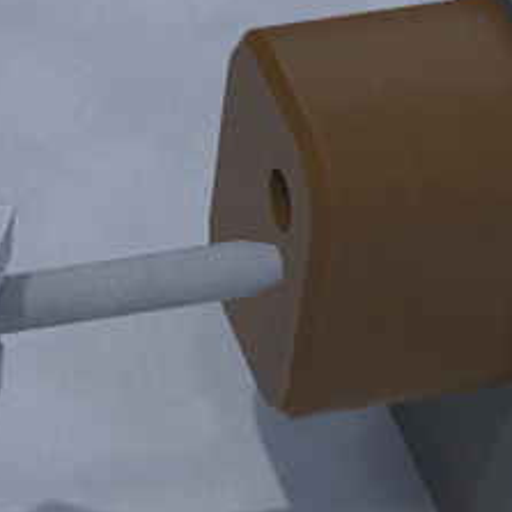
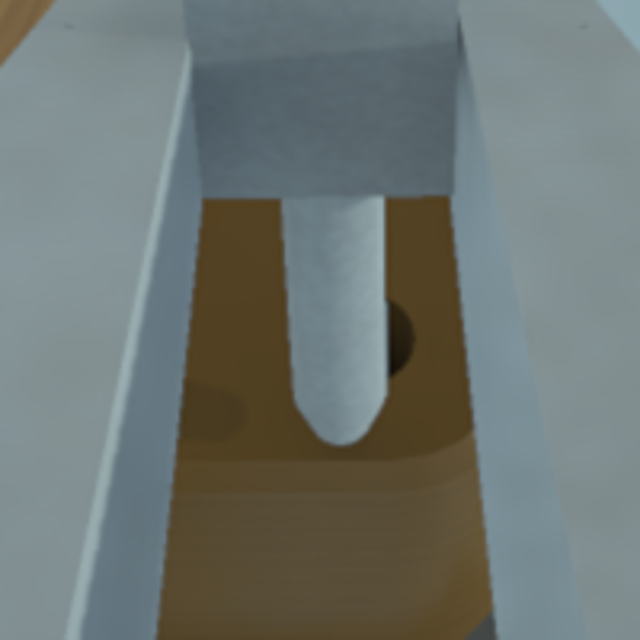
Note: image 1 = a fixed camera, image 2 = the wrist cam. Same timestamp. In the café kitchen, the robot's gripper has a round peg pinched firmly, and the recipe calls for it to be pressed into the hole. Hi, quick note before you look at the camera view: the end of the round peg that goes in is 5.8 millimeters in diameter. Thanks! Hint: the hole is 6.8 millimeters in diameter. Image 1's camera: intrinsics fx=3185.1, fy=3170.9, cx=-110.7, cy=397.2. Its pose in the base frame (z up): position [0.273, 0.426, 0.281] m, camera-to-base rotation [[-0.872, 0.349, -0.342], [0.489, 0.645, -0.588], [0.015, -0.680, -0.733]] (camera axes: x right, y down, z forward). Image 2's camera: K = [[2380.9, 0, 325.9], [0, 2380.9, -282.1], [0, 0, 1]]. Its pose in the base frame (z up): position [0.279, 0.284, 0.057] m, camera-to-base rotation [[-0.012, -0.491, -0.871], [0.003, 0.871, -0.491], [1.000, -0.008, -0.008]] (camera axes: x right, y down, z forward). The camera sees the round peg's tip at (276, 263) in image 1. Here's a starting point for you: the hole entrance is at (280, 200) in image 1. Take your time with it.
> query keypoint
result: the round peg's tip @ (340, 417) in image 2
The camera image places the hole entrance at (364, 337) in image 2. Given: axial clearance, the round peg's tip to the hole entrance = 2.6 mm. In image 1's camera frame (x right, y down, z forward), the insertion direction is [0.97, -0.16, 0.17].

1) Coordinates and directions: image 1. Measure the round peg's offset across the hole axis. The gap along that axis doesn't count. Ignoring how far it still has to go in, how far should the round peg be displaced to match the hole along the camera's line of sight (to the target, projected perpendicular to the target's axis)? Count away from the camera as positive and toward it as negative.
+3.9 mm
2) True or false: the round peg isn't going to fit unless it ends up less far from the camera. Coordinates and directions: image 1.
False
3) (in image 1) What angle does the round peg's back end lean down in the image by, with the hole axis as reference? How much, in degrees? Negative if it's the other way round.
-0.4
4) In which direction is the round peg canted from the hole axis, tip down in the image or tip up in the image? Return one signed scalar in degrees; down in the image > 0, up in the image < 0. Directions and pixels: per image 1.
0.4
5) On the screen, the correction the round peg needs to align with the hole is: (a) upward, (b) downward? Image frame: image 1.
(a) upward
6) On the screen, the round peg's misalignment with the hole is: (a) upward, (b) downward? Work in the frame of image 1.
(b) downward
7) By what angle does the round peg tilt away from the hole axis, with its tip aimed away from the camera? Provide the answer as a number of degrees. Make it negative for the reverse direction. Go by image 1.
-1.4
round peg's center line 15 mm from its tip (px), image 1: (132, 285)
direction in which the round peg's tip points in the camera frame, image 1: [0.98, -0.15, 0.15]
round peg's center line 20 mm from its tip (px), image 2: (333, 236)
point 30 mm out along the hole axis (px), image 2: (363, 64)
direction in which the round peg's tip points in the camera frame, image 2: [0.02, 0.73, 0.69]
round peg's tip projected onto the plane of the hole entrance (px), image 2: (341, 437)
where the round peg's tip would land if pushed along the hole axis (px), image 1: (300, 259)
